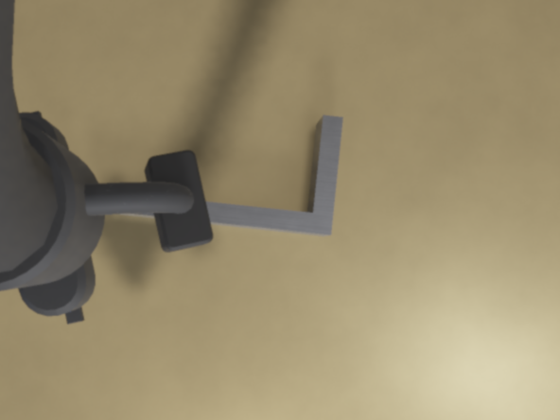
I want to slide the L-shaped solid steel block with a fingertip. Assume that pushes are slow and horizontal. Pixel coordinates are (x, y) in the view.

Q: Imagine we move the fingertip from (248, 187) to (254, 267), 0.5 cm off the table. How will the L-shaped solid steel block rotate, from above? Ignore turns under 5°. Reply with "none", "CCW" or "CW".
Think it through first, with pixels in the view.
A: In the view, it goes mostly down.
The center of mass is at (249, 200).
The push's line passes through the center of mass.
Pushing down, through the center of mass, slides it with almost no turn.
Answer: none
